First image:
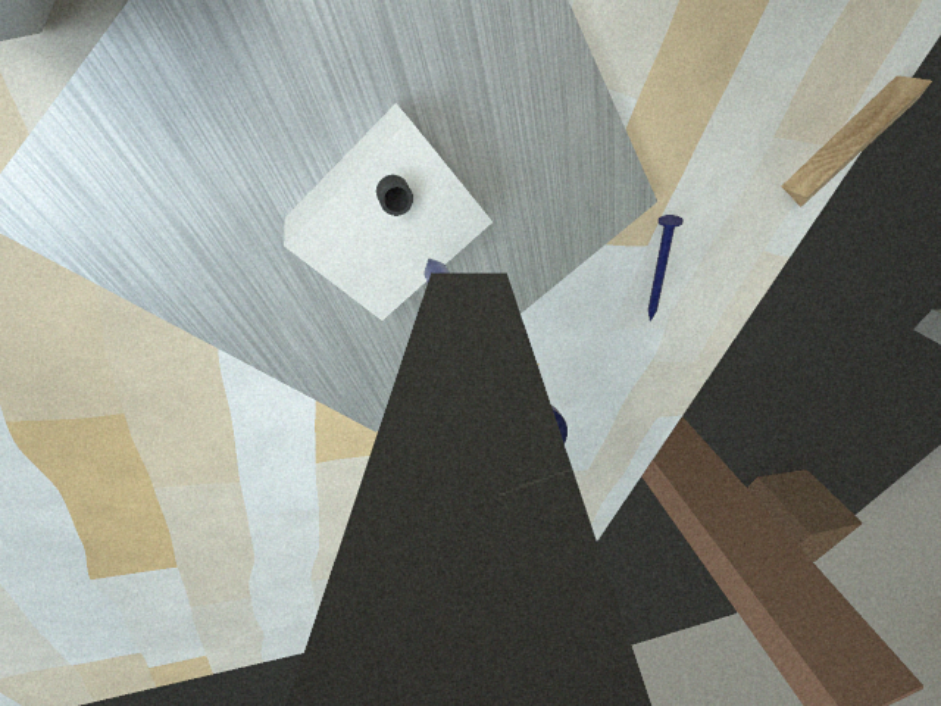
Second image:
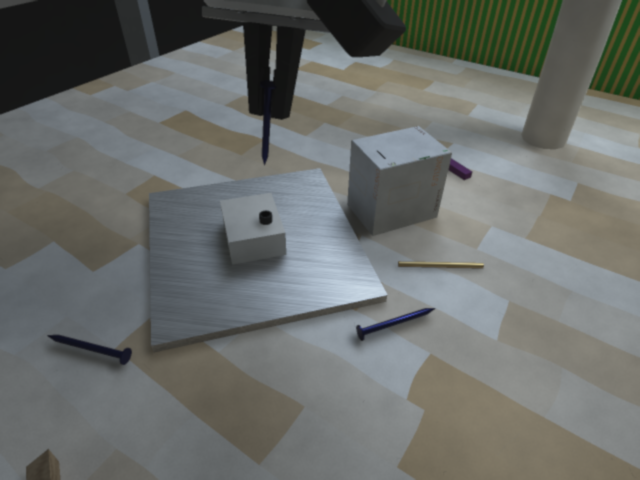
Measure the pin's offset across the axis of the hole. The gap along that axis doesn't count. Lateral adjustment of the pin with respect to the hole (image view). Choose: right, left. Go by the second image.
Left
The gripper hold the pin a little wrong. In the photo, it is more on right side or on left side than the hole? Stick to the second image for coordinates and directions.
Right side
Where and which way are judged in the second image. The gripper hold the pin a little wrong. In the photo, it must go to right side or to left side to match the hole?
Left side
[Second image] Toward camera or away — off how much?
1.2 mm toward the camera.
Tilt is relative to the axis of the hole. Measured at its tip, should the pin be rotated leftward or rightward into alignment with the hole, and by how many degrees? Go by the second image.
Rightward, 6°
